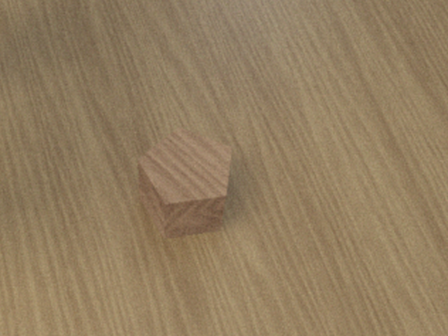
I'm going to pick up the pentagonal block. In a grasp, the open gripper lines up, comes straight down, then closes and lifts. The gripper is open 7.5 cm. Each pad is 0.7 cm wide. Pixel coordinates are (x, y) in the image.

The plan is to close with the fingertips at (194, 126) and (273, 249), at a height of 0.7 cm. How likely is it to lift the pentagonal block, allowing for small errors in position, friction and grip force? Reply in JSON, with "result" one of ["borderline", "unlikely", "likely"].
{"result": "unlikely"}
